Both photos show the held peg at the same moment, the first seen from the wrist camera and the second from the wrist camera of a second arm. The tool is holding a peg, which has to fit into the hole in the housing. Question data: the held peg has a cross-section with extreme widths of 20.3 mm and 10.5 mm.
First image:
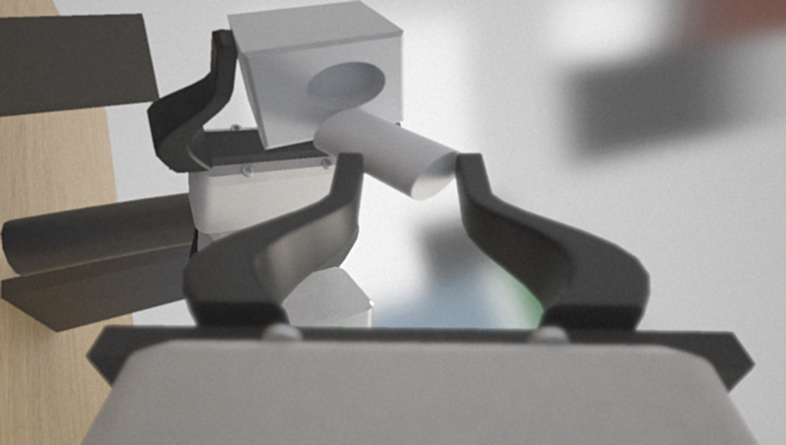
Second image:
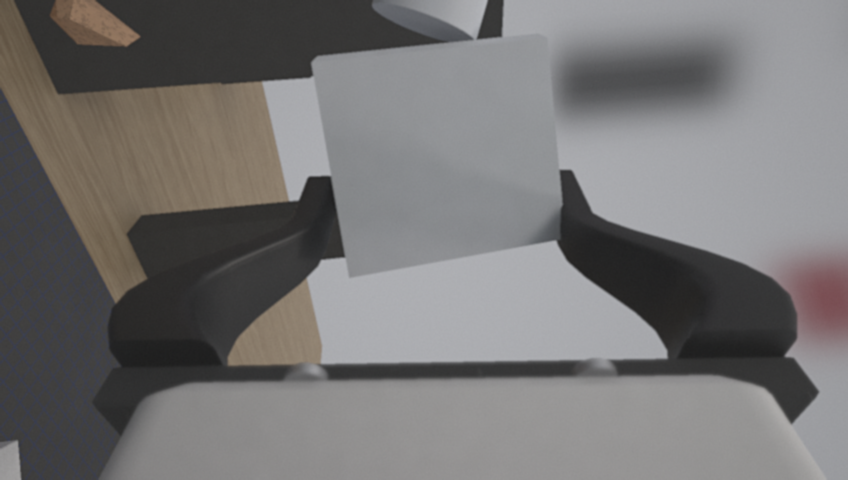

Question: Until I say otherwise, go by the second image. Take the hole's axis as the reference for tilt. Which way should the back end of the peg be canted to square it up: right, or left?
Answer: It should be canted left.
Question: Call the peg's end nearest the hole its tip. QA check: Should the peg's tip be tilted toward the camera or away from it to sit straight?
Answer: The tip should be tilted 6° away from the camera.
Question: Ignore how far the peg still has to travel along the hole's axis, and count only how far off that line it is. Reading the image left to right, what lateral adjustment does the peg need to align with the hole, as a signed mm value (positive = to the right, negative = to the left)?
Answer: +1.6 mm
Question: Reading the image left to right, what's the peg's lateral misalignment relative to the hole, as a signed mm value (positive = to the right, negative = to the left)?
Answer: -1.6 mm
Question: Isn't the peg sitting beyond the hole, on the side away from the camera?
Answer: No
